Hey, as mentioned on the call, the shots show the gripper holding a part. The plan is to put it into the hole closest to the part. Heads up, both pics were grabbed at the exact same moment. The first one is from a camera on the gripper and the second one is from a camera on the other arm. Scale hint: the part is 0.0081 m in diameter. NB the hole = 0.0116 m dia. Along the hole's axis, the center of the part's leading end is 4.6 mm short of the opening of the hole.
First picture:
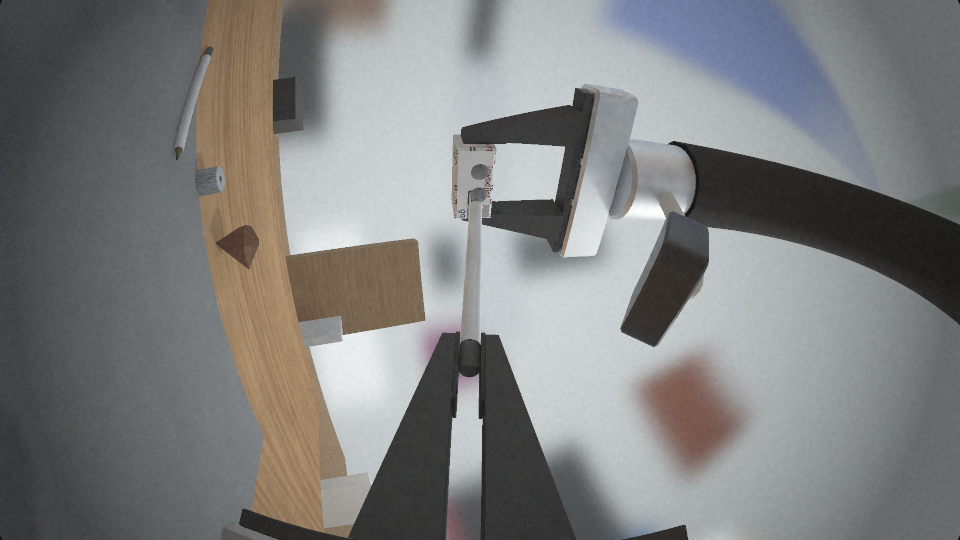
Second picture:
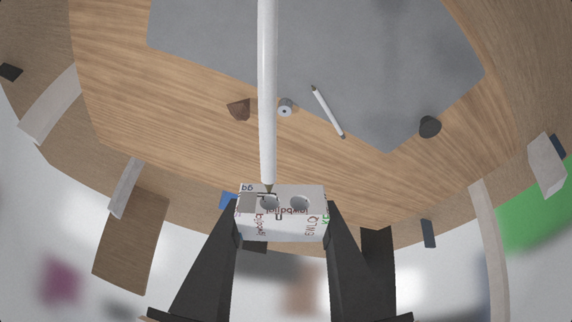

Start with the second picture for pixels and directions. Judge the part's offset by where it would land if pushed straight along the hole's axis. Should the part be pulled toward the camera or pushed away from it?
pulled
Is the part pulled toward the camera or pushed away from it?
pushed
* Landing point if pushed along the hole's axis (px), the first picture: (475, 195)
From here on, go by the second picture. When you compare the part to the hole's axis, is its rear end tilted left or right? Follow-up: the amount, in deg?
1° right
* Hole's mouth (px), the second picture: (269, 202)
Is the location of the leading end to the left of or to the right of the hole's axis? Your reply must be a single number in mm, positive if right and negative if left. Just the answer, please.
-0.1
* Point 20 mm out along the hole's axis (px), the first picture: (482, 210)
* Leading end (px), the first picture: (476, 198)
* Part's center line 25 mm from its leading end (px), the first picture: (475, 218)
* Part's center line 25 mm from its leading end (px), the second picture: (268, 154)
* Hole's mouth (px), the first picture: (478, 195)
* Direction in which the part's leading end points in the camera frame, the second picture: [-0.02, 0.86, 0.52]
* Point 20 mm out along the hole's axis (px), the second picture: (268, 176)
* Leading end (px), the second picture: (269, 194)
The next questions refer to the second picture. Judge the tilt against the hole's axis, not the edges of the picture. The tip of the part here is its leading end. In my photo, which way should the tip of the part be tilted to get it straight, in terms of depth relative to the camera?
Away from the camera
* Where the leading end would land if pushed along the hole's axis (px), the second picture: (269, 199)
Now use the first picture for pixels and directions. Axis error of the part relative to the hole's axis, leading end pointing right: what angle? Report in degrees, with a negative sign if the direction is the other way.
8
